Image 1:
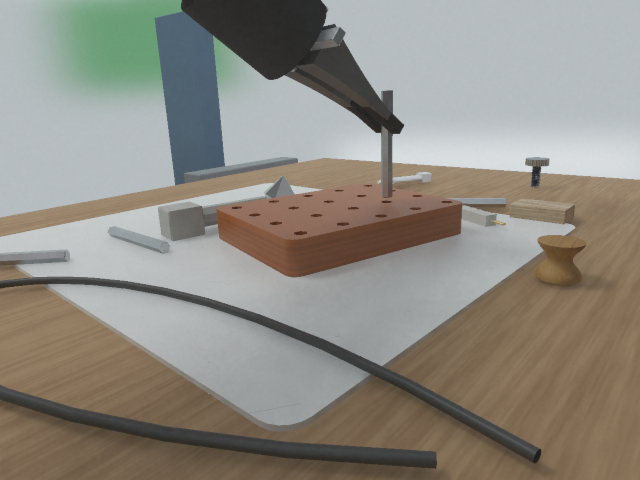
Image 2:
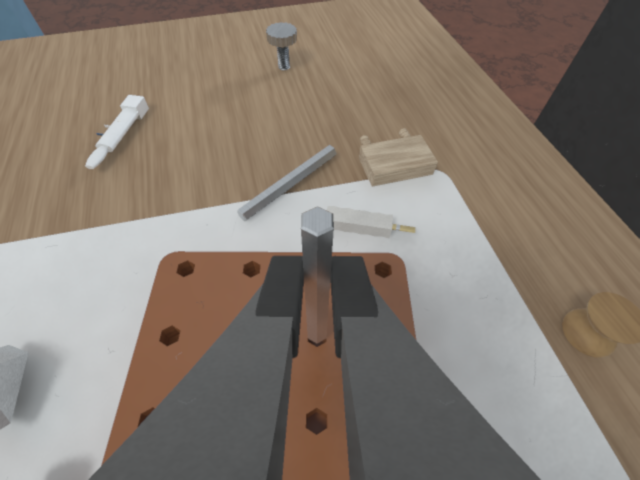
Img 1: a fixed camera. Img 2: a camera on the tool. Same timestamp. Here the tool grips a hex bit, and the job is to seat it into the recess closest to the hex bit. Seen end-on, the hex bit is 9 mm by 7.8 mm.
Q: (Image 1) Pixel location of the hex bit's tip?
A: (386, 196)
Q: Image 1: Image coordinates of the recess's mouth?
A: (386, 201)
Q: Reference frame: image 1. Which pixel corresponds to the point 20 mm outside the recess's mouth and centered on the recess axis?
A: (386, 176)
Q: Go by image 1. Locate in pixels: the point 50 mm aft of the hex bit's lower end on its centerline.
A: (386, 130)
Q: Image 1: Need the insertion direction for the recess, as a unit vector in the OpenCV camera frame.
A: [0.04, 0.96, 0.29]
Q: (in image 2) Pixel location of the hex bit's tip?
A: (317, 333)
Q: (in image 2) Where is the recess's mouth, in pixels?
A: (317, 336)
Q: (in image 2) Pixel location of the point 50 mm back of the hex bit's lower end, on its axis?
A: (317, 276)
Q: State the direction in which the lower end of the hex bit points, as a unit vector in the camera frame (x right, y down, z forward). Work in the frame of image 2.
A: [-0.01, 0.55, 0.83]
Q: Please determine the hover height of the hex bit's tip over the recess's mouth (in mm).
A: 4 mm
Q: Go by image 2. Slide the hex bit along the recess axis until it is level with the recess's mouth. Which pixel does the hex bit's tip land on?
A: (317, 336)
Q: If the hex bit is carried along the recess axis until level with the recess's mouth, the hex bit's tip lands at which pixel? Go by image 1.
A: (386, 201)
